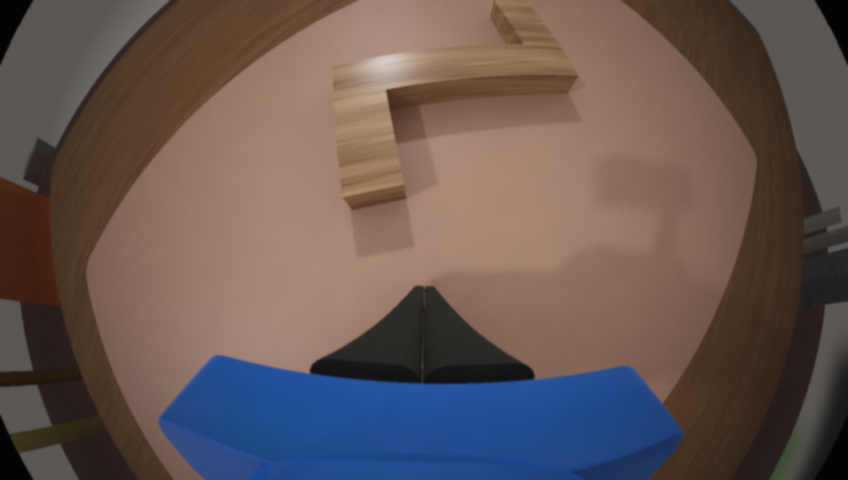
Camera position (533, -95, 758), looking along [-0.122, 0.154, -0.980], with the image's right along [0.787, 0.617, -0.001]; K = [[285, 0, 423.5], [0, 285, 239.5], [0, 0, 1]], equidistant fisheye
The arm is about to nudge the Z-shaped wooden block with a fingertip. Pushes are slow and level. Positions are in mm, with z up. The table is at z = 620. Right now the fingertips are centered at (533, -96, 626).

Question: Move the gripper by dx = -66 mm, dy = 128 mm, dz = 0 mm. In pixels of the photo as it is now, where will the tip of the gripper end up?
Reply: (466, 65)

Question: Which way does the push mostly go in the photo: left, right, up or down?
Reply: up

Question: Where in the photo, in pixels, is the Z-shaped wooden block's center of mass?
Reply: (460, 72)

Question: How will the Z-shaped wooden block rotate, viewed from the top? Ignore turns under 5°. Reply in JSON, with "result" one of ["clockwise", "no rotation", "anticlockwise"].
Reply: {"result": "no rotation"}
